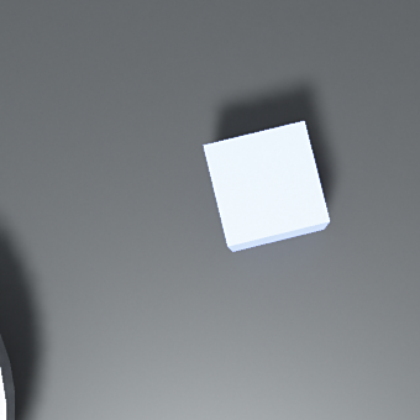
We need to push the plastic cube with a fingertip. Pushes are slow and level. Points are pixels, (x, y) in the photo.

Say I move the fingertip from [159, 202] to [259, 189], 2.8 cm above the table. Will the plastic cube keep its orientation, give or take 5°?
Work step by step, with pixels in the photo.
In the photo, it goes mostly right.
The center of mass is at [266, 189].
The push's line passes through the center of mass.
Pushing right, through the center of mass, slides it with almost no turn.
Answer: Yes.
